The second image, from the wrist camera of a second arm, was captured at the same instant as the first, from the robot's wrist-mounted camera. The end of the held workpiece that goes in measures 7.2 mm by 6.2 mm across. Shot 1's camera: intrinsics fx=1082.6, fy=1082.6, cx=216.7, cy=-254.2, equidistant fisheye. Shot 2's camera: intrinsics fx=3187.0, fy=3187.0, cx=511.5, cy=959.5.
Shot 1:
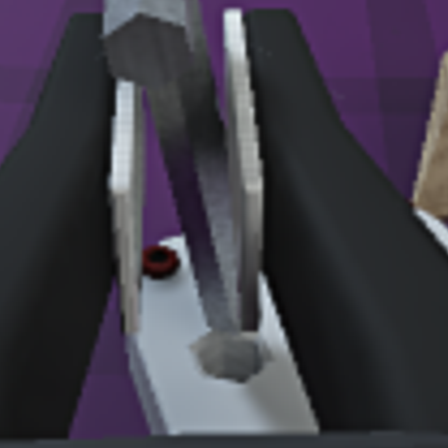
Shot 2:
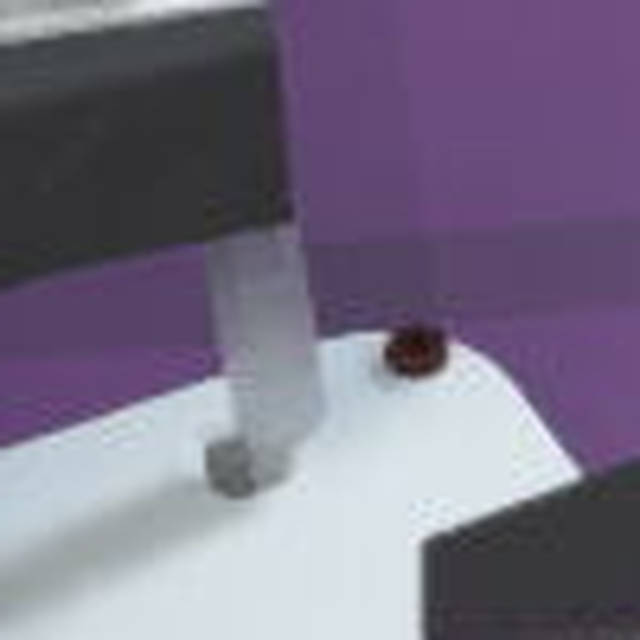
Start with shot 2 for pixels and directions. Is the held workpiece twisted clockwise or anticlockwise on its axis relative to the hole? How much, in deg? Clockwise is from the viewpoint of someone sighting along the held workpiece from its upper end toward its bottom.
Clockwise, 14 degrees
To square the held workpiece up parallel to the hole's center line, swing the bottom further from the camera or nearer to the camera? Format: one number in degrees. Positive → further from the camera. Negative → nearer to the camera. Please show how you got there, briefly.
If it were straight, the held workpiece would be seen about 48° from end-on
It's seen about 56° from end-on
Its upper end leans 56 - 48 = 8° further from the camera, so its bottom points nearer to the camera
So: 8
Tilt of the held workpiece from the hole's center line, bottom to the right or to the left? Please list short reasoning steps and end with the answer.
Bottom at (283, 425)
10 mm back along its center line: (263, 313)
If it were straight, that would be at (273, 324)
The difference has a component of 8.2 px to the left
At about 13.53 px/mm, that's 8.2 / 13.53 = 0.6 mm
Its upper end leans asin(0.6 / 10) = 3° that way, so its bottom points to the right
So: Right
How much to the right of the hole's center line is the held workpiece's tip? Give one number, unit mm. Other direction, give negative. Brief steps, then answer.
Bottom at (283, 425), hole at (242, 456)
Gap along the axis ≈ 3.1 mm
Pushed straight in, it lands at (286, 455)
Its miss has a component of 43.6 px to the right
Scale that way ≈ 12.99 px/mm
Offset = 43.6 / 12.99 = 3.4 mm
So: 3.4
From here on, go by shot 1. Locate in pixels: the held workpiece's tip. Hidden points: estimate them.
(235, 314)
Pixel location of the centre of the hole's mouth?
(231, 353)
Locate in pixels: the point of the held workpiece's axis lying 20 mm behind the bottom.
(204, 185)
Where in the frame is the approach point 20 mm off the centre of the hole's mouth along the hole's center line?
(231, 220)
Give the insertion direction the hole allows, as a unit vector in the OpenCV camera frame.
[0.01, 0.97, 0.25]
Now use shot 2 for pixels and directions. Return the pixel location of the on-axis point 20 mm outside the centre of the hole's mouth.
(219, 252)
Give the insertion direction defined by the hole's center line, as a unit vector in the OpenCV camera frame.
[0.02, 0.61, 0.79]
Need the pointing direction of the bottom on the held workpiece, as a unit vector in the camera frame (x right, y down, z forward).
[0.10, 0.72, 0.69]
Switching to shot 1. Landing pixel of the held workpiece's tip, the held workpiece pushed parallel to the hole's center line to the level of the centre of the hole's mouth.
(235, 332)
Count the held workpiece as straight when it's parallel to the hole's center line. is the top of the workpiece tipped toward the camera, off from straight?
yes
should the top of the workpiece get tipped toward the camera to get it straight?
no
